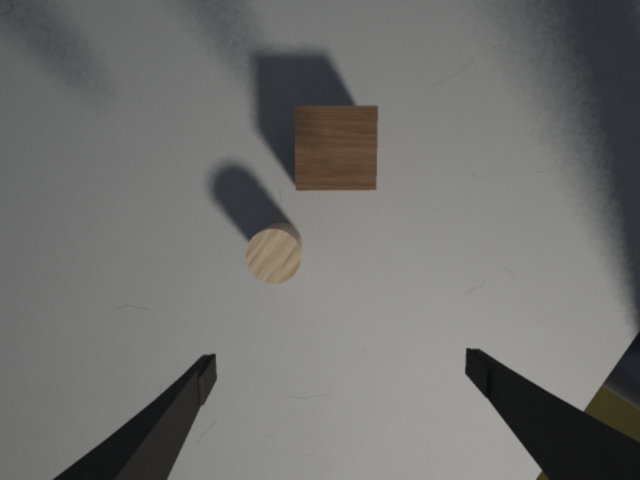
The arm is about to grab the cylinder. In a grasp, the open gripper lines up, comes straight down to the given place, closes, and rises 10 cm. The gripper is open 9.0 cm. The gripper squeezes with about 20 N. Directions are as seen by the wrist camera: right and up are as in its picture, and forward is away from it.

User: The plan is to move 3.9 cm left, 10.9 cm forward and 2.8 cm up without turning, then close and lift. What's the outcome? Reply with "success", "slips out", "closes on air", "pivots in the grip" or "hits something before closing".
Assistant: success
